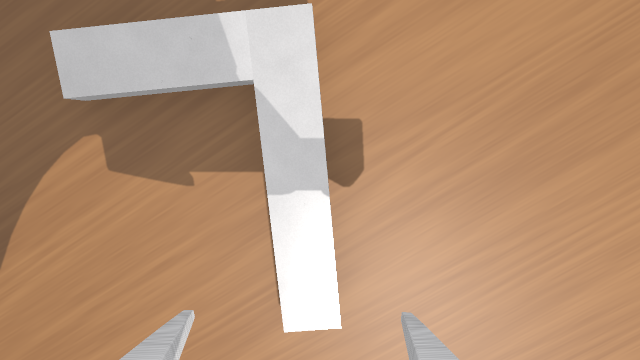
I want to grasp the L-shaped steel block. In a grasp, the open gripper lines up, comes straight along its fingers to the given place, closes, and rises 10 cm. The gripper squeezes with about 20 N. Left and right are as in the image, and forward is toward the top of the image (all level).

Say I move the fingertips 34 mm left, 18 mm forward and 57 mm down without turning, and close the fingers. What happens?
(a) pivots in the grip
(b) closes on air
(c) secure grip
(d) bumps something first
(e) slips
d
